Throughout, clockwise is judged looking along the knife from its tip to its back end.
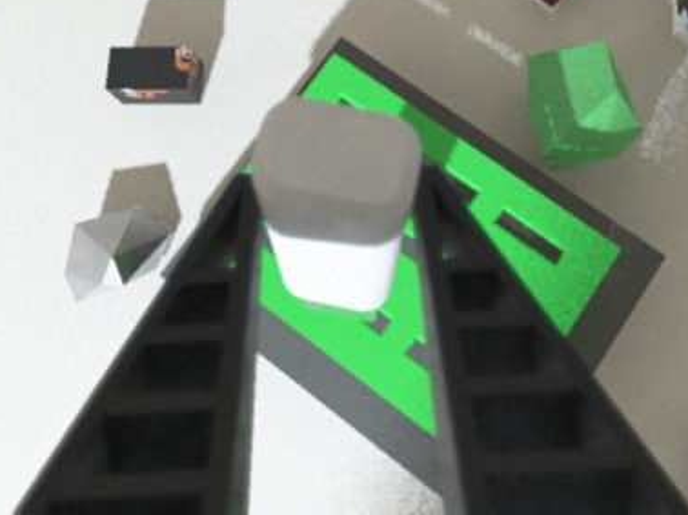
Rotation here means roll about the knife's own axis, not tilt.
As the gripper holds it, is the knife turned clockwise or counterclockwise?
counterclockwise
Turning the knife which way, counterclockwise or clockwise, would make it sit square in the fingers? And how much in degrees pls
clockwise, 14 degrees
